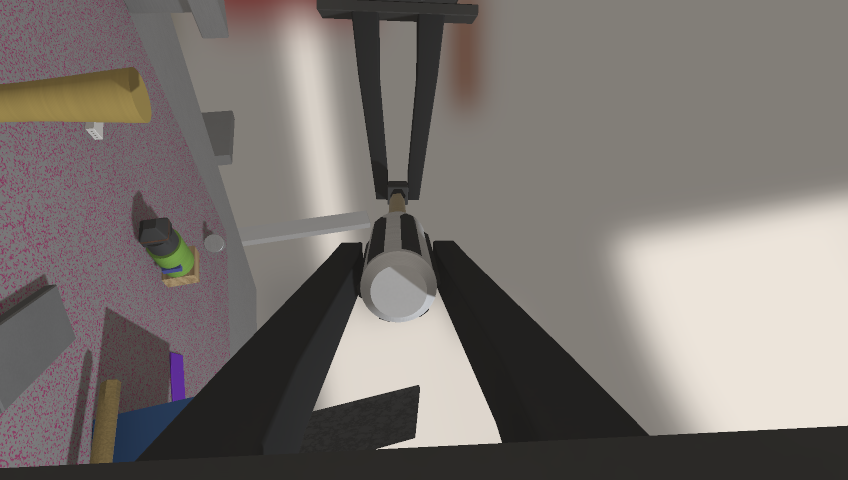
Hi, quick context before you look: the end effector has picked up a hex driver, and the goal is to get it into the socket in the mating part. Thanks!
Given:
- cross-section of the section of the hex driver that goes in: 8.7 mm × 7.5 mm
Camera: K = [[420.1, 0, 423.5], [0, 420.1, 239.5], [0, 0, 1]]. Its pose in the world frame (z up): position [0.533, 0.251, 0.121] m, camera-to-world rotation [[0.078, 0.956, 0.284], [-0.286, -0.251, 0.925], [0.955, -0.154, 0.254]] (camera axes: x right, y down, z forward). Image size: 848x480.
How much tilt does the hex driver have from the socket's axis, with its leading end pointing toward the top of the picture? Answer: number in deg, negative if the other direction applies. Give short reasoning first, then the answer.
Leading end at (397, 200)
50 mm back along its center line: (397, 220)
If it were straight, that would be at (397, 220)
The difference has a component of 0.0 px toward the top of the picture
At about 2.1 px/mm, that's 0.0 / 2.1 = 0.0 mm
Its back end leans asin(0.0 / 50) = 0° that way
Answer: 0
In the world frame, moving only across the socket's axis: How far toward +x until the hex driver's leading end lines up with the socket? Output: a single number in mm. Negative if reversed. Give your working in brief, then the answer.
Move to the right ≈ 0.5 mm, along [0.08, -0.22, 0.97]
Move toward the bottom of the picture ≈ -1.3 mm, along [1.00, 0.02, -0.08]
x: 0.5 × 0.08 + -1.3 × 1.0 = -1.3 mm
Answer: -1.3
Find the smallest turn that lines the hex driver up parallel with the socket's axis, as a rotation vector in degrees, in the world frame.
[0, 0, 0]
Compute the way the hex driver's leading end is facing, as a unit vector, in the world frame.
[0.00, 0.97, 0.22]
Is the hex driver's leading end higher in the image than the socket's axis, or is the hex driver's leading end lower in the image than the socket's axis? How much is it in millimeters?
Lower, 1.3 mm
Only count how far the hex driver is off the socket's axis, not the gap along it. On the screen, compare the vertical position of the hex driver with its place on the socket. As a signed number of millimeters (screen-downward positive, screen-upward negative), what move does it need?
-1.3 mm
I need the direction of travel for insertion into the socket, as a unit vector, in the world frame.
[0.00, 0.97, 0.22]
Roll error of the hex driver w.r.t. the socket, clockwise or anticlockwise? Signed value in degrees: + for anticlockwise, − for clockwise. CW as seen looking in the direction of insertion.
2
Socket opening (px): (397, 195)
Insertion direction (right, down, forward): [-0.06, -0.28, 0.96]
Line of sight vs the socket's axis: 10°
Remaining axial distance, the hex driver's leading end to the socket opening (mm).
Can't tell exactly when looking along the axis: about 0 to 25 mm. A side view would settle it.
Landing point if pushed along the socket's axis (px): (397, 198)
